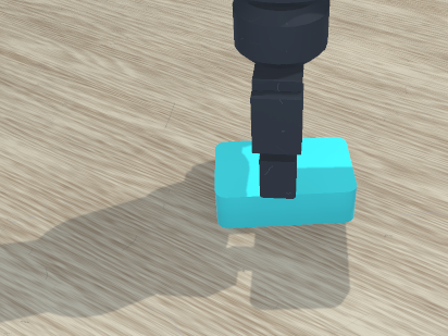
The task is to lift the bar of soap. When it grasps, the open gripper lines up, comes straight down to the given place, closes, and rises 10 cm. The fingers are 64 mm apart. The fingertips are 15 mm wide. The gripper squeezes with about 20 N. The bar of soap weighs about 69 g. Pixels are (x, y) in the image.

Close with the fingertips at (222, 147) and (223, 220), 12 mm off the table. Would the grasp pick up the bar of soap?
Yes
